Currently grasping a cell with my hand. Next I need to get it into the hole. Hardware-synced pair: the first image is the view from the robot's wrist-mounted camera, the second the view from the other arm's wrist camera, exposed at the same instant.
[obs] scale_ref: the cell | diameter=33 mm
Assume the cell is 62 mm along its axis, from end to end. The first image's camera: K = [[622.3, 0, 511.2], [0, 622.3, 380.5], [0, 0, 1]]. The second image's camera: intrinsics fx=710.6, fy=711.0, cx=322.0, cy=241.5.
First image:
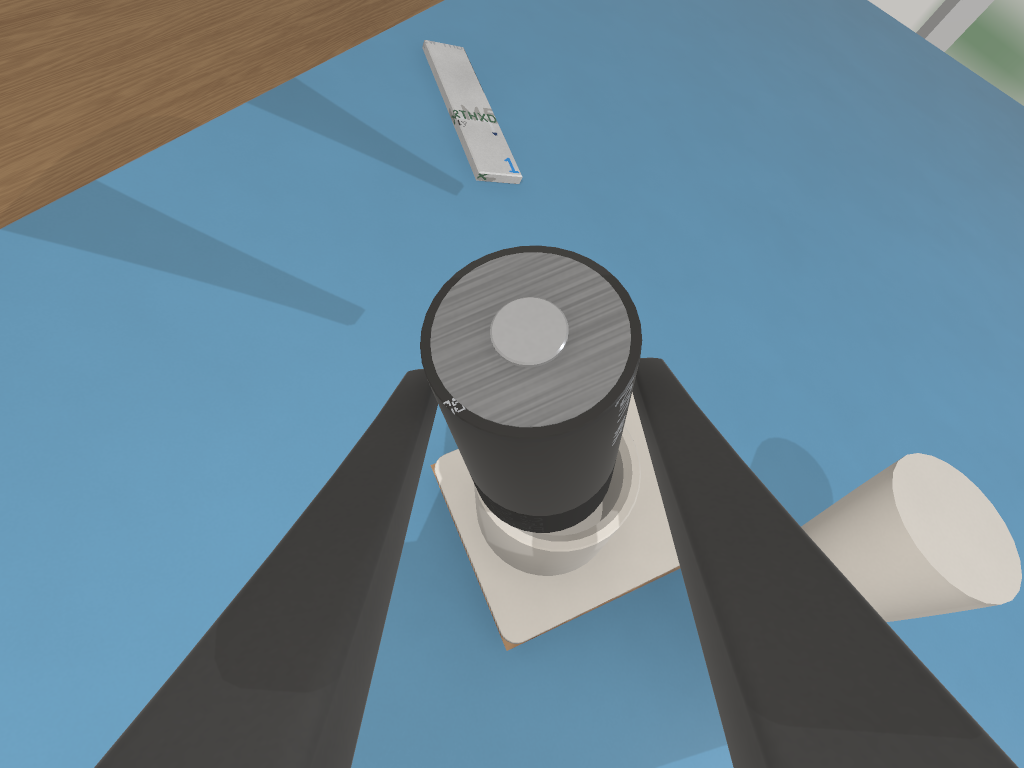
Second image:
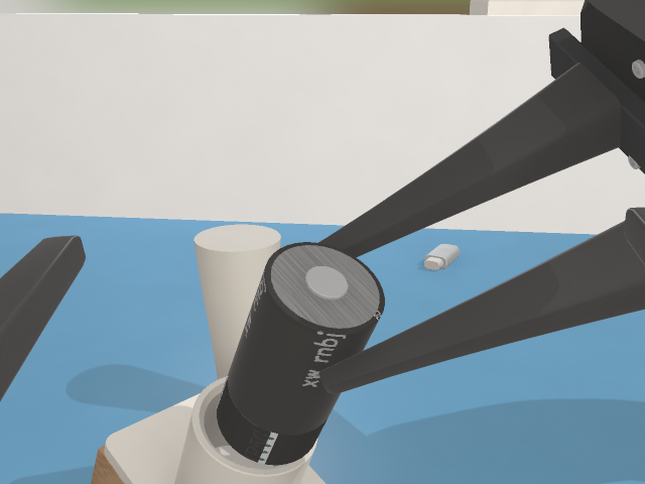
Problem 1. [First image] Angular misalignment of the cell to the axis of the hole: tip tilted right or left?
right
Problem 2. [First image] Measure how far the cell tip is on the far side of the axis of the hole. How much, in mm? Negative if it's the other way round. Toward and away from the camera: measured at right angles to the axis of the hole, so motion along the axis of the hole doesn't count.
-2.5
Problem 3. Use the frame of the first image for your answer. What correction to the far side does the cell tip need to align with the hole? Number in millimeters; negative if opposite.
2.5
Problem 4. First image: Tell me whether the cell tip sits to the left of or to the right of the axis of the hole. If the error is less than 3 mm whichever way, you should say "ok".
left
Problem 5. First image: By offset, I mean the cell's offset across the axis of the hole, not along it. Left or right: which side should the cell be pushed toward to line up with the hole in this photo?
right
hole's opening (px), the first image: (557,465)
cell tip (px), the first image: (542,463)
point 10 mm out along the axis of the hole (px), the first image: (561,452)
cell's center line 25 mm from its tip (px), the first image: (538,423)
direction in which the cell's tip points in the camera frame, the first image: [0.07, 0.43, 0.90]
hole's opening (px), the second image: (256,420)
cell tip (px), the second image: (268,418)
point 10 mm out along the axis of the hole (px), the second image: (263,400)
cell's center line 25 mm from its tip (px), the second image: (289,369)
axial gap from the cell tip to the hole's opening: 6.0 mm
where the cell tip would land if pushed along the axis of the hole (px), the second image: (264,431)
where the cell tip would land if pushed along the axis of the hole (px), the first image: (540,470)
